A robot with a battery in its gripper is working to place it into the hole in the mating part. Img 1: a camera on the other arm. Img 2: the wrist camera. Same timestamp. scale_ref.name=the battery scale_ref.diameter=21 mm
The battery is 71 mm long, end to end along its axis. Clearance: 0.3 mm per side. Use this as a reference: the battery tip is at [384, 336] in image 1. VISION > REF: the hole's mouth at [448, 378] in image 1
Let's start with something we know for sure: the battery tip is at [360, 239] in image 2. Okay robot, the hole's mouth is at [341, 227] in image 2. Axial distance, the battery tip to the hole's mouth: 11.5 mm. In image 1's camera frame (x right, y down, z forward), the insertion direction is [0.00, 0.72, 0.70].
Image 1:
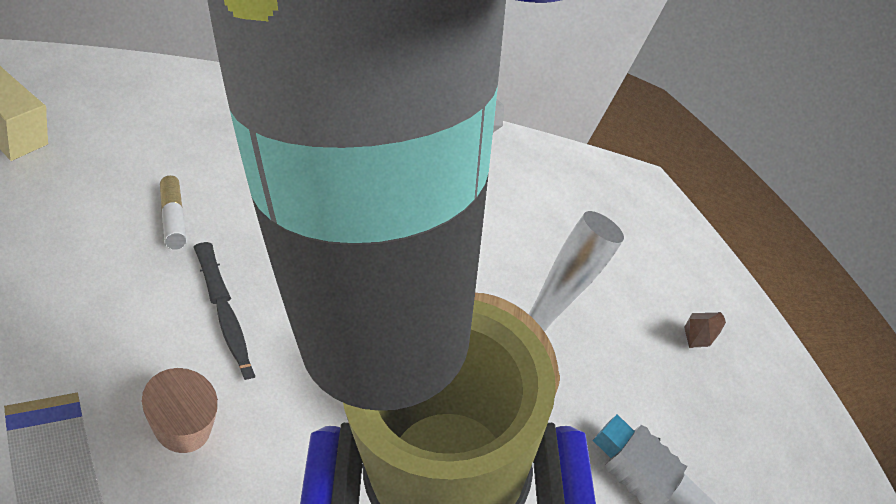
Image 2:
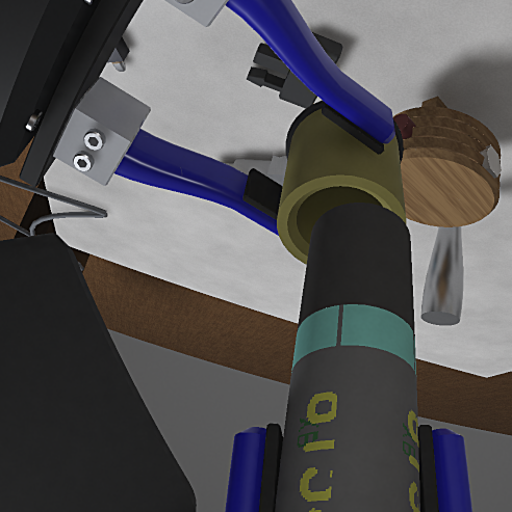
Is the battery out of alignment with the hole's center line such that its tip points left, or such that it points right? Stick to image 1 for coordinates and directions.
left
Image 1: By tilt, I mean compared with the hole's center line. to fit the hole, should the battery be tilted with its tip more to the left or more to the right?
right
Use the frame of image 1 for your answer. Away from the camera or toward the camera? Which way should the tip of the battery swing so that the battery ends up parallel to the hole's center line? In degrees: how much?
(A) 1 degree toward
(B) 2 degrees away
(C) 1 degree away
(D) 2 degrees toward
D
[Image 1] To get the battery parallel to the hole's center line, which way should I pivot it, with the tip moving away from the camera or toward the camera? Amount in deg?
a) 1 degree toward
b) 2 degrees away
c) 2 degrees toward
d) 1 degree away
c
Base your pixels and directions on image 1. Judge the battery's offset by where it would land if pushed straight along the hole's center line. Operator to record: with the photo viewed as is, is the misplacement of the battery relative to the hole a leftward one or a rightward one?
Leftward
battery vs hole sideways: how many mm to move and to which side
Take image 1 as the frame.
8 mm, right
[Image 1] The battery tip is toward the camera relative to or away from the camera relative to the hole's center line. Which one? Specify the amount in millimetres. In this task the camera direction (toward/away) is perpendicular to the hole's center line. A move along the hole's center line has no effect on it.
0 mm
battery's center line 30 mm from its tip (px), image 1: [364, 123]
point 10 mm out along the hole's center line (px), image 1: [448, 337]
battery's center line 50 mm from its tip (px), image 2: [349, 465]
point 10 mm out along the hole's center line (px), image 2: [340, 257]
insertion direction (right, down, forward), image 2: [-0.01, -0.69, 0.72]
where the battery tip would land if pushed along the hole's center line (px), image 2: [360, 205]
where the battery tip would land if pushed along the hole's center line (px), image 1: [391, 384]
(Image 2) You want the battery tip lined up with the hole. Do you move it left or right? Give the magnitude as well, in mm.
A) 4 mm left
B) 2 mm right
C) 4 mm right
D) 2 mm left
A
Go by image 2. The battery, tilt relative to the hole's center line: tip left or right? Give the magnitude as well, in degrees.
right, 2 degrees
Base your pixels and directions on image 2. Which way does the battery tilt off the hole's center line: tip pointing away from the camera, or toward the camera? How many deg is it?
toward, 1 degree
